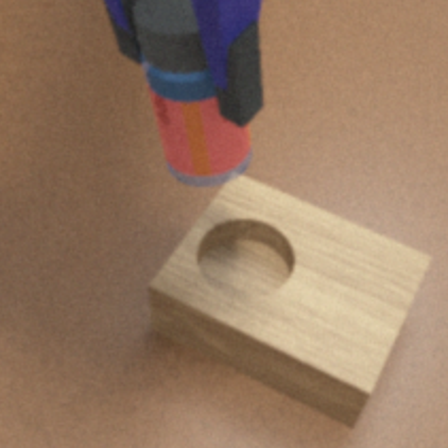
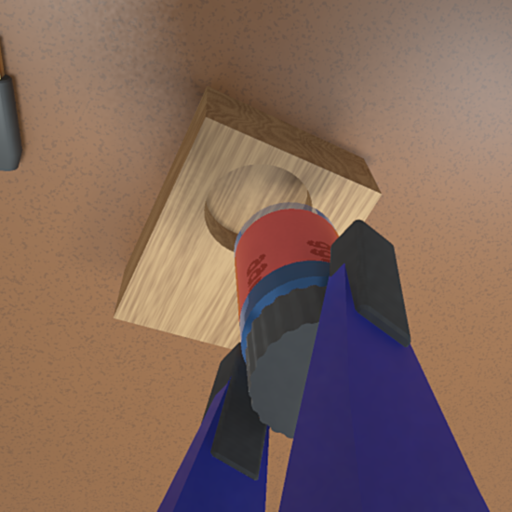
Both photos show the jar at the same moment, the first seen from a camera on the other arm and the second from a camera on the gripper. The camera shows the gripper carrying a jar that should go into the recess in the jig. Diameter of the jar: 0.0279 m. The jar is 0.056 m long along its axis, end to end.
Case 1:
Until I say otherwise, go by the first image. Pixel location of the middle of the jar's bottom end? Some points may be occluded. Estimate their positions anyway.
(210, 160)
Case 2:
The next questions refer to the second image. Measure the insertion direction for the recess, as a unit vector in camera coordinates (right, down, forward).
[-0.19, -0.54, 0.82]
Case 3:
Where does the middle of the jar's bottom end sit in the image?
(286, 248)
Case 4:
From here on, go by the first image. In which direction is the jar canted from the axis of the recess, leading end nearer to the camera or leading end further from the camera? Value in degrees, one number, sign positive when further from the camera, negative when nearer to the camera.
-1
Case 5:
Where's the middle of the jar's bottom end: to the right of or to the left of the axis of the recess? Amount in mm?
15.1 mm left
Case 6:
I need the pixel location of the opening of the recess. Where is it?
(246, 256)
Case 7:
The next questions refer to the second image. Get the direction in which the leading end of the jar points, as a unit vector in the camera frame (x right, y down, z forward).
[-0.21, -0.40, 0.89]
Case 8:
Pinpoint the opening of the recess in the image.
(259, 212)
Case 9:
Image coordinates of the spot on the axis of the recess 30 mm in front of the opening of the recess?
(265, 263)
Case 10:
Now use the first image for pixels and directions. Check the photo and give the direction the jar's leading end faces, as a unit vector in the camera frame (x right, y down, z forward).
[0.08, 0.61, 0.79]
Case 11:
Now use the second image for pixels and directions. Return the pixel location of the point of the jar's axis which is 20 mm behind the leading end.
(296, 284)
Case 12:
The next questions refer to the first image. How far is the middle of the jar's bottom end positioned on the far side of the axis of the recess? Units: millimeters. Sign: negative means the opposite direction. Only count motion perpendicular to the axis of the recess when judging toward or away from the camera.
4.5
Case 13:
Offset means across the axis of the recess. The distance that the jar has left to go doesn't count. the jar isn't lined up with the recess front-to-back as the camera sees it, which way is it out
back, away from the camera
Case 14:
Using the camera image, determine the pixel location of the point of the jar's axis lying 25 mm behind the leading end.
(199, 99)
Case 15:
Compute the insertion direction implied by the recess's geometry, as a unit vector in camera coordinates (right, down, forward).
[-0.08, 0.59, 0.80]
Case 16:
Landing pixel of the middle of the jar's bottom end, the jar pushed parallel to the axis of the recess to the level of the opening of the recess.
(206, 243)
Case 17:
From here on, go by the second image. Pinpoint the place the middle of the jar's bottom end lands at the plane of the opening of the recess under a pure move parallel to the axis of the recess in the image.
(273, 173)
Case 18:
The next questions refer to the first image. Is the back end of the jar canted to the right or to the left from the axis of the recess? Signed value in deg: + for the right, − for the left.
-9
